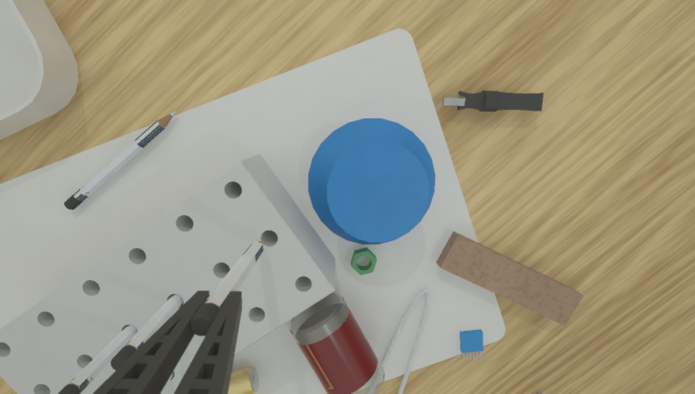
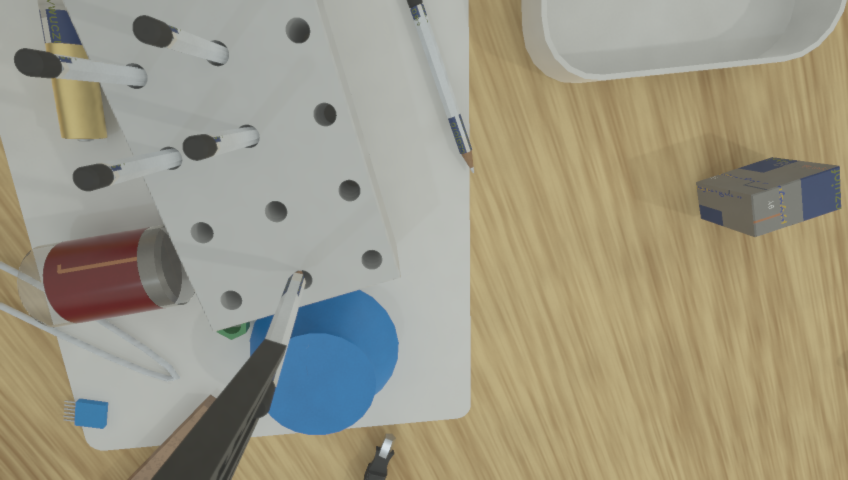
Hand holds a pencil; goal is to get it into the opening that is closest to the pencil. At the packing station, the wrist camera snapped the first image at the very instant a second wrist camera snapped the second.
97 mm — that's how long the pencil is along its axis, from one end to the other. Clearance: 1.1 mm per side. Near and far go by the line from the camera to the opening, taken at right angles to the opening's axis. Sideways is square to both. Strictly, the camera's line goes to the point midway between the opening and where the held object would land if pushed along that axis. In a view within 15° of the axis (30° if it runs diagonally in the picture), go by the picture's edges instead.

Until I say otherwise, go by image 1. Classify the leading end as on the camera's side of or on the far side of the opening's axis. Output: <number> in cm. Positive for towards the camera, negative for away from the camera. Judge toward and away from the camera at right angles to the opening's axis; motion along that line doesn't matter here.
-0.4
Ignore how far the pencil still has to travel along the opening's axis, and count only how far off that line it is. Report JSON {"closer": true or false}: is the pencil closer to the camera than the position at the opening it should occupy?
{"closer": false}
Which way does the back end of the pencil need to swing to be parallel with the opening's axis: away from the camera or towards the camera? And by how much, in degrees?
away, 2 degrees
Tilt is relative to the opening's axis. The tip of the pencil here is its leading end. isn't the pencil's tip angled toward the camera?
no
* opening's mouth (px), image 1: [269, 238]
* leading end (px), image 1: [261, 241]
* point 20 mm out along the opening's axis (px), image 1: [262, 250]
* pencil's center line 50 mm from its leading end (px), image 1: [239, 272]
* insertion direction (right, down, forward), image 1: [-0.04, -0.19, 0.98]
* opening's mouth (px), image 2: [301, 279]
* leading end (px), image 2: [300, 270]
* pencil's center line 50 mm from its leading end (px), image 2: [283, 321]
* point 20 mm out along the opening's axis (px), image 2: [294, 297]
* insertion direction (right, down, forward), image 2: [-0.10, -0.27, 0.96]
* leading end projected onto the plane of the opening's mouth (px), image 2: [300, 270]
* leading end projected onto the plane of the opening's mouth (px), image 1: [261, 241]
